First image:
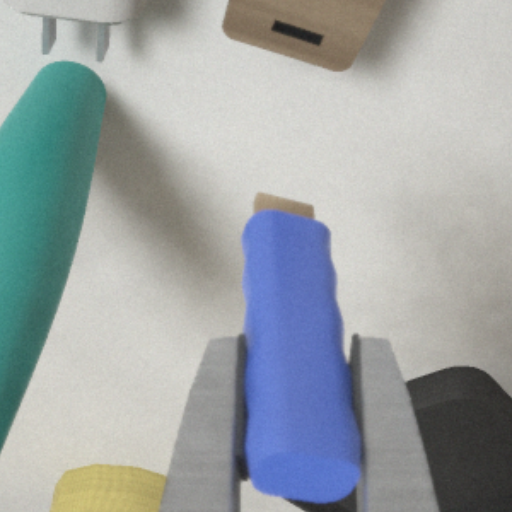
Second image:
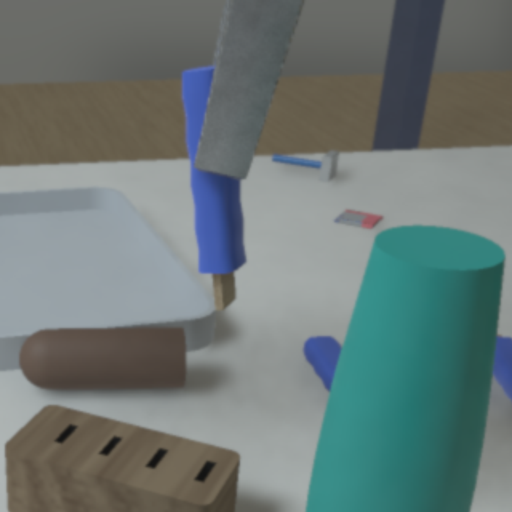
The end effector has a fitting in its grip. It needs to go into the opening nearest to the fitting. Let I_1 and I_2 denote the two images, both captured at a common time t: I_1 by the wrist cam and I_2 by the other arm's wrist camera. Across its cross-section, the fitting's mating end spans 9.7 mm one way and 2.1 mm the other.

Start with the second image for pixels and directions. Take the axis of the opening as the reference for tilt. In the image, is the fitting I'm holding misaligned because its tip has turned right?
Yes
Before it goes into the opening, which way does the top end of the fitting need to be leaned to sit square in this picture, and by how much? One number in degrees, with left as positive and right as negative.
-9°
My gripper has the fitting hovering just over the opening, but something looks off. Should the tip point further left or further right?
Further left.
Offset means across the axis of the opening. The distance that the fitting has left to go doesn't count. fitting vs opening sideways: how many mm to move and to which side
1.6 mm, left
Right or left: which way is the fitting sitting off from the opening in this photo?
right
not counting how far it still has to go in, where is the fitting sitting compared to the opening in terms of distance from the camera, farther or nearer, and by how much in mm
farther, 1.3 mm
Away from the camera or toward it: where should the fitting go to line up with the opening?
Toward it
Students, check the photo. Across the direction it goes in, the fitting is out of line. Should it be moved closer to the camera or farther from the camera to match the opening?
Closer
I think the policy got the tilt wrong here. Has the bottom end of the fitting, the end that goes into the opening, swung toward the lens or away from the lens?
toward
